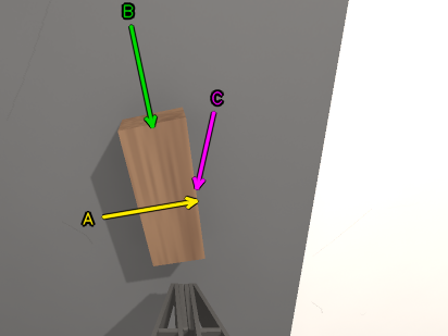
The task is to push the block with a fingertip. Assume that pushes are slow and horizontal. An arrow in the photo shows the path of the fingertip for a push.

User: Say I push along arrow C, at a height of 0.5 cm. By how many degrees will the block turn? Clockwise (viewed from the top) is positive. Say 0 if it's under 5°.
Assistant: 0
